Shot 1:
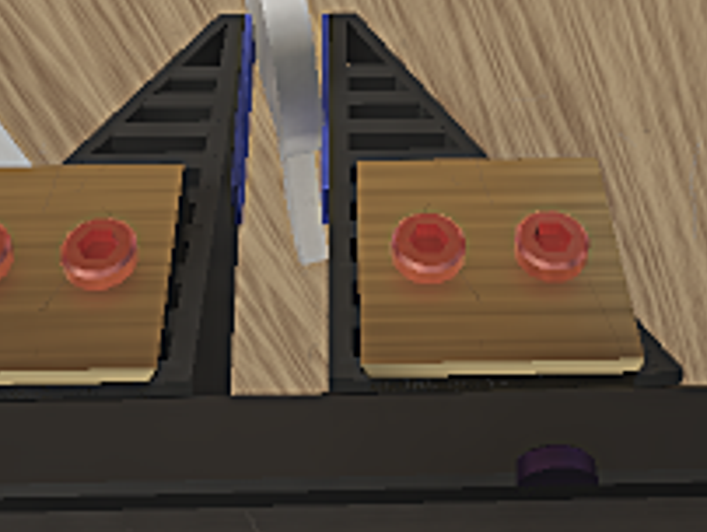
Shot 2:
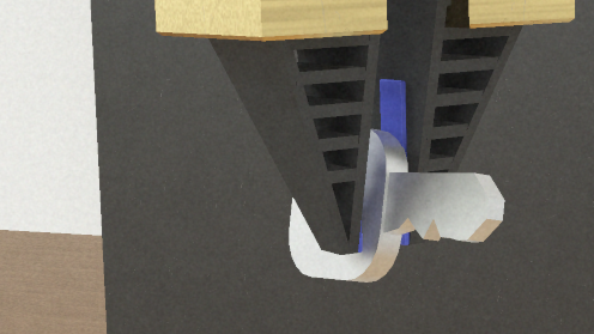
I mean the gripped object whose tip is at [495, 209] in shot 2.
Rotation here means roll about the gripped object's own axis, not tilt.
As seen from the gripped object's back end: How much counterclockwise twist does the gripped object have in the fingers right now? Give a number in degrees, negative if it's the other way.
13.0

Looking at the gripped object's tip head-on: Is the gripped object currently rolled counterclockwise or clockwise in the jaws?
clockwise

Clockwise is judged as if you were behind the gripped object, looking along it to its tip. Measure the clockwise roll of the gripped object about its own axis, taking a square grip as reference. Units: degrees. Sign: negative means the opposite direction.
-13.0

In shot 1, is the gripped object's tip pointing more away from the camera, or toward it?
away
